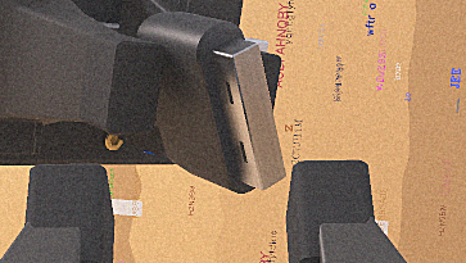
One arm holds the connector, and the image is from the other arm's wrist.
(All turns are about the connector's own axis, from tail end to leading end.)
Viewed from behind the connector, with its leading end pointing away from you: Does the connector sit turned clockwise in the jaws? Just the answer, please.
Yes

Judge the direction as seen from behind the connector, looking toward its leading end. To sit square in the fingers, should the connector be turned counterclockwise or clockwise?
Counterclockwise

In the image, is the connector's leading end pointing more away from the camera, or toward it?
Toward
